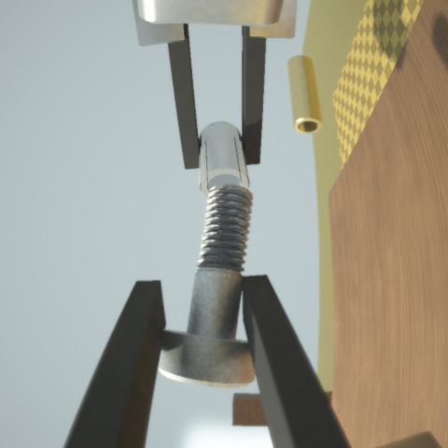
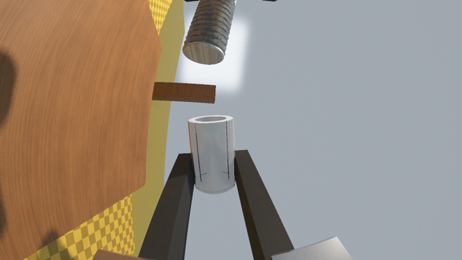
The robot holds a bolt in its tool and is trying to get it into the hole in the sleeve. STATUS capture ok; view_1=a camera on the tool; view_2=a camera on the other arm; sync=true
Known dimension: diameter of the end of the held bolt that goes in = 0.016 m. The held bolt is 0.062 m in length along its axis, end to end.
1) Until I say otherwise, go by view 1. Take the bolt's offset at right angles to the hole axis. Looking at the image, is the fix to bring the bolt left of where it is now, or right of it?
The fix is to bring it left.

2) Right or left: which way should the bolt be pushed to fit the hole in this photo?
It should be pushed to the left.

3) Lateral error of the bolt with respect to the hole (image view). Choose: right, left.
Right

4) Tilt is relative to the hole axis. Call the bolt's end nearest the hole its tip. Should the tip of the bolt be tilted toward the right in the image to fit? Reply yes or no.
no

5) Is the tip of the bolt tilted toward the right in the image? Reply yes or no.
yes

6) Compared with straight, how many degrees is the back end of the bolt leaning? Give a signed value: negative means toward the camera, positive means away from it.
+17°

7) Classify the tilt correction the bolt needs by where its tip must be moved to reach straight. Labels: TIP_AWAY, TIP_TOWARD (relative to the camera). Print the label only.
TIP_AWAY

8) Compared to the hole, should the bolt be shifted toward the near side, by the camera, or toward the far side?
Toward the far side, 24.0 mm.

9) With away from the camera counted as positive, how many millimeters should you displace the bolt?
24.0 mm

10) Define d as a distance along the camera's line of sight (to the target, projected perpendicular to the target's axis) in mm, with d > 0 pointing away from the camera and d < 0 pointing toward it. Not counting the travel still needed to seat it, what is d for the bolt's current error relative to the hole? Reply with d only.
-24.0
